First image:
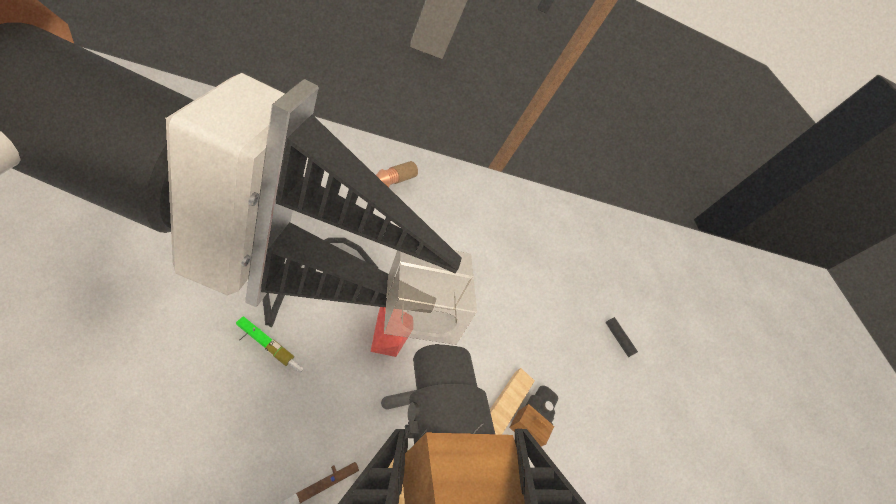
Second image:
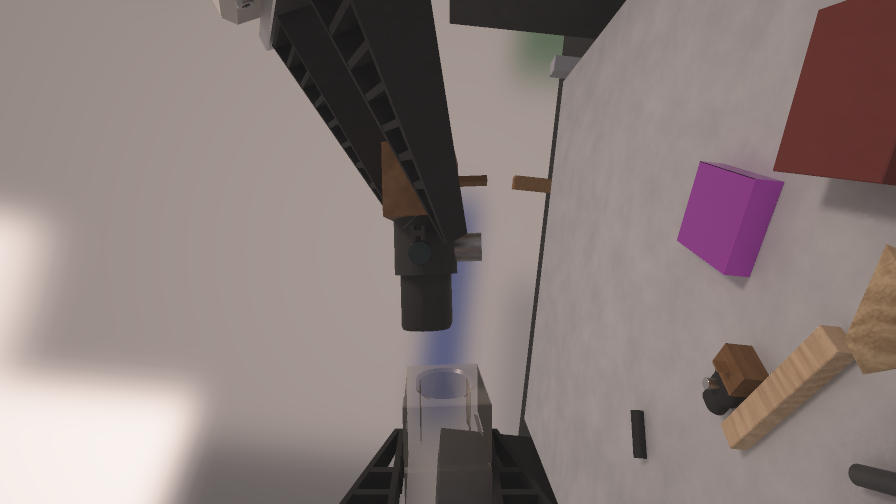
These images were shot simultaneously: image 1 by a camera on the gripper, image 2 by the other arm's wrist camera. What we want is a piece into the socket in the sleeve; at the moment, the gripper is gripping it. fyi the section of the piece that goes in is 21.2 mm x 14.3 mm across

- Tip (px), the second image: [427, 326]
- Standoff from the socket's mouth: 16.0 mm
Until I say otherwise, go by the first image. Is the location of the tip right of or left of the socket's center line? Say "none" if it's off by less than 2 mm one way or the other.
Right
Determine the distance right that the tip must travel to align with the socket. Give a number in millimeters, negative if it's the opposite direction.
-4.3
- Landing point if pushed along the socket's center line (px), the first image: [440, 318]
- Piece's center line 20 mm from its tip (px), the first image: [450, 410]
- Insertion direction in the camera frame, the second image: [0.02, 0.99, 0.10]
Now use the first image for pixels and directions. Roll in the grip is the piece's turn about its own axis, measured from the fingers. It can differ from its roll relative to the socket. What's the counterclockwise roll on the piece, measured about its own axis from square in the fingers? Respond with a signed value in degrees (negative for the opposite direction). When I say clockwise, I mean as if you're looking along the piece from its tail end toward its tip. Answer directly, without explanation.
-28.4
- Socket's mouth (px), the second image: [444, 382]
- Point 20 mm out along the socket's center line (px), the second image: [443, 315]
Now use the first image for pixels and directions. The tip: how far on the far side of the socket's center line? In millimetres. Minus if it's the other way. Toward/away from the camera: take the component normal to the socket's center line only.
-3.2
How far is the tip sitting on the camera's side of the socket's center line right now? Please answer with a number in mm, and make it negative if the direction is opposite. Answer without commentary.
3.2
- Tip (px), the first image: [441, 355]
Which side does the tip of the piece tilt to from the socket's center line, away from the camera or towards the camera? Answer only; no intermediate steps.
Towards
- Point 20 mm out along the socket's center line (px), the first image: [429, 370]
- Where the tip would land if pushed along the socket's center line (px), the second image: [429, 378]
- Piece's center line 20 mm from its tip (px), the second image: [426, 259]
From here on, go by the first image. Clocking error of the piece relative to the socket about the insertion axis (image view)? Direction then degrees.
CW 7.8 deg
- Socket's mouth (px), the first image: [429, 323]
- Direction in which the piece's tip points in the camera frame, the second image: [0.03, 1.00, -0.03]
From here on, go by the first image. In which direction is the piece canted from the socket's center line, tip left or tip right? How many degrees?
7.0 degrees left
